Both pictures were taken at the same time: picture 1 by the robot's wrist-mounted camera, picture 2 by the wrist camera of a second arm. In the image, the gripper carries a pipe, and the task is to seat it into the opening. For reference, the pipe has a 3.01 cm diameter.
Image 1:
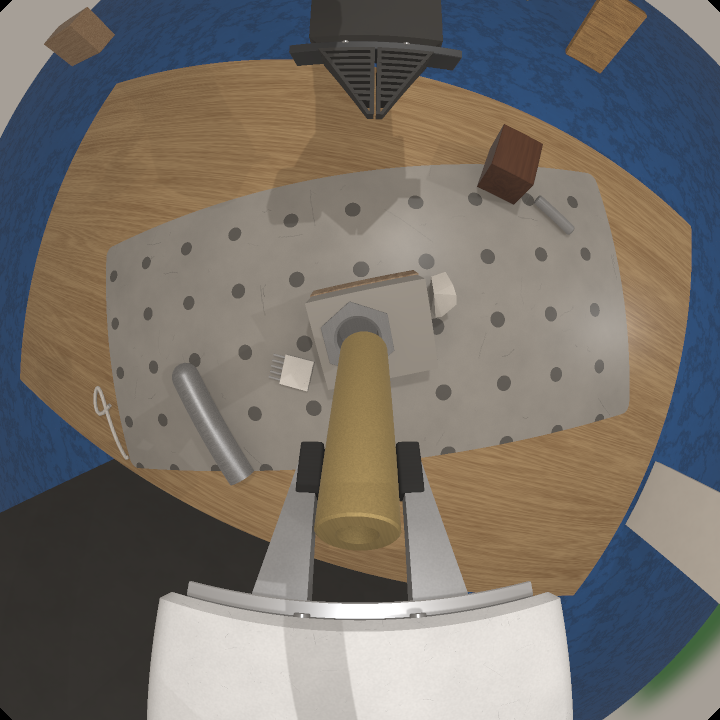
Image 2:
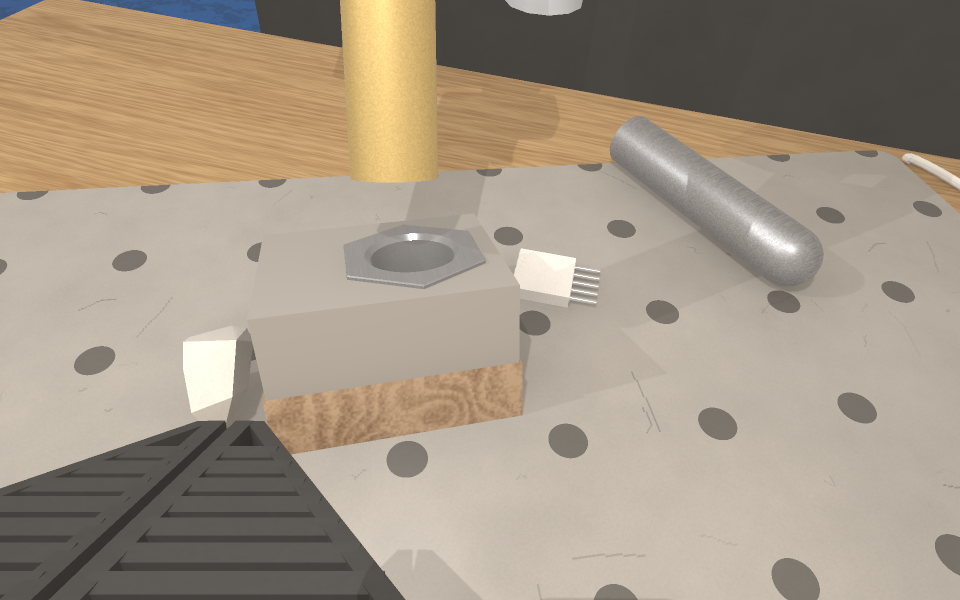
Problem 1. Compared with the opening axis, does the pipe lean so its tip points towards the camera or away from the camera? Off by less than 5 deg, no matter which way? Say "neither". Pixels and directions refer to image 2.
towards

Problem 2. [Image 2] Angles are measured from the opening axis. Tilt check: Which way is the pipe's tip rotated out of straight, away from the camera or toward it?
The tip is rotated 11° toward the camera.

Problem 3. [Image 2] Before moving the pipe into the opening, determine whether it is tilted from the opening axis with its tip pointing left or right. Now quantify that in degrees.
left, 3 deg

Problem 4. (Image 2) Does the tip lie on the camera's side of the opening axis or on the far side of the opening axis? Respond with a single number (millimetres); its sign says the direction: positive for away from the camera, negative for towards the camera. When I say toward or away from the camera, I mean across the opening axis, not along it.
+0.7

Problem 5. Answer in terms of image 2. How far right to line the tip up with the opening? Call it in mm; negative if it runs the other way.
+4.0

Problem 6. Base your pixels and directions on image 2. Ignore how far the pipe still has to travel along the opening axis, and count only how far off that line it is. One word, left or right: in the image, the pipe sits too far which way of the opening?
left
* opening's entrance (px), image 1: (357, 339)
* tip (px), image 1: (363, 352)
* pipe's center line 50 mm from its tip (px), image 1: (362, 403)
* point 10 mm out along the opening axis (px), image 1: (357, 343)
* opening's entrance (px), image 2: (412, 251)
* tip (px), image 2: (394, 177)
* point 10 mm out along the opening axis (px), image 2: (410, 226)
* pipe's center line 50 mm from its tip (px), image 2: (388, 20)
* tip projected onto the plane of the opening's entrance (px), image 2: (401, 251)
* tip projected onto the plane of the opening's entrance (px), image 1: (363, 339)
